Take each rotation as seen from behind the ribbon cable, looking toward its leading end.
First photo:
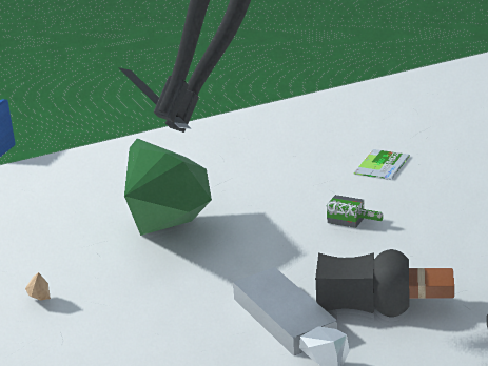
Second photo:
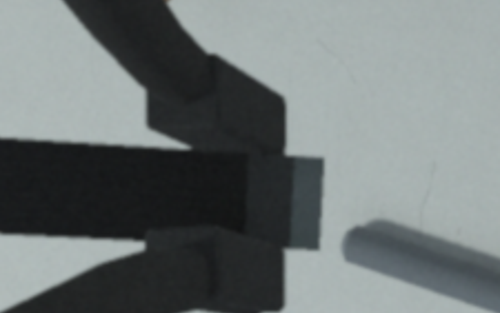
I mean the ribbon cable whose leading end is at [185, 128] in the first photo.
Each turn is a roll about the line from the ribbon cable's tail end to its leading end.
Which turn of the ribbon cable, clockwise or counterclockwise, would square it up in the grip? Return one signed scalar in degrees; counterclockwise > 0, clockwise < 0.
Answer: 18.3
